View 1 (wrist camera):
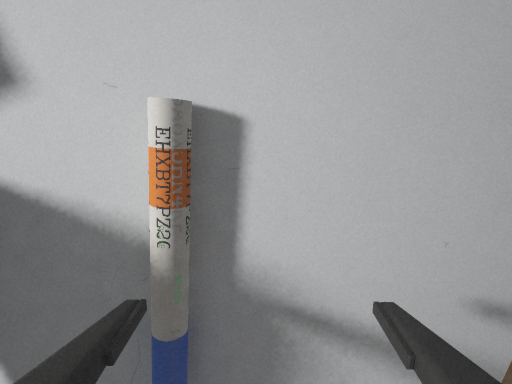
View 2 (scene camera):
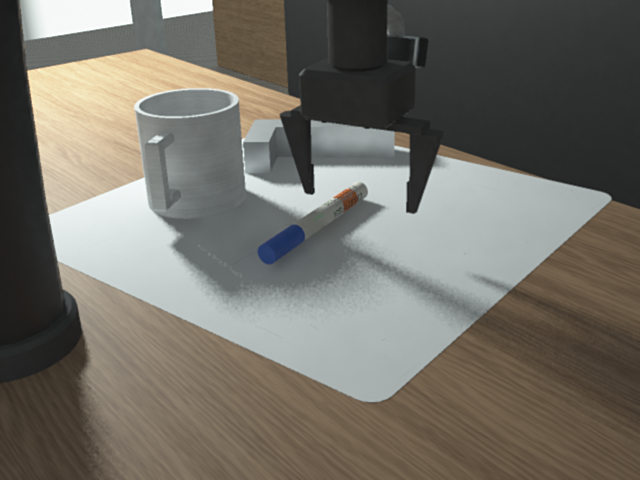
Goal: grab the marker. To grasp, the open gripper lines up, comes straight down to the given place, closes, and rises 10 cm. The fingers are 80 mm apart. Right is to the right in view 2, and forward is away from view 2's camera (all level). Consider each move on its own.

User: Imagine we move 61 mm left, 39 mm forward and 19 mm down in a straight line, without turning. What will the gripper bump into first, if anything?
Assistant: The mug

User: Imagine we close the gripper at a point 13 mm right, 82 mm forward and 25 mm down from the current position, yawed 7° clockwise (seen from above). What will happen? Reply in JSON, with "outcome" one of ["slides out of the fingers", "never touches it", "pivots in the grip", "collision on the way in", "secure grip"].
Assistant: {"outcome": "never touches it"}

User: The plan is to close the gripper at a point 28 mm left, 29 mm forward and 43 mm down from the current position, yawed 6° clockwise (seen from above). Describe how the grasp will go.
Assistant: A finger hits the table on the way in.

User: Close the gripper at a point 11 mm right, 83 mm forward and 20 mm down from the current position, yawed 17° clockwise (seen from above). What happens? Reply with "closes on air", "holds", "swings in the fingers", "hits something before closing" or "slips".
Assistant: closes on air

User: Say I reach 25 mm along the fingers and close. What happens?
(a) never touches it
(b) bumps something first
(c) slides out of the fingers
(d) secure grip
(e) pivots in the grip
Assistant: b

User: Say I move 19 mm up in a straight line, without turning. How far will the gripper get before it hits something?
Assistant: All the way

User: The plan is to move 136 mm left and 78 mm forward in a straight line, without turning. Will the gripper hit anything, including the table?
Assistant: Yes.

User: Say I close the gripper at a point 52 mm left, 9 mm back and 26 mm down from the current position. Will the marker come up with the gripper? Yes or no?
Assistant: Yes

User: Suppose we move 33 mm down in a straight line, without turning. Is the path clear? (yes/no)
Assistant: no

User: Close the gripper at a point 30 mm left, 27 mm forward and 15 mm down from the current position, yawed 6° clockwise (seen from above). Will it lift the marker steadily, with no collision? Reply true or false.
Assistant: false

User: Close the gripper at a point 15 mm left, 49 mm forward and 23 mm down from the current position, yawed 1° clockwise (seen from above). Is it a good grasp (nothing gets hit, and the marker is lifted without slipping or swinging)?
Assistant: Yes.

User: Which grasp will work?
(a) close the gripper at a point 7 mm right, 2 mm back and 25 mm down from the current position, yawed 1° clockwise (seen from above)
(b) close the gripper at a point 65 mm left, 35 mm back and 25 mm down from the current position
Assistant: (b)
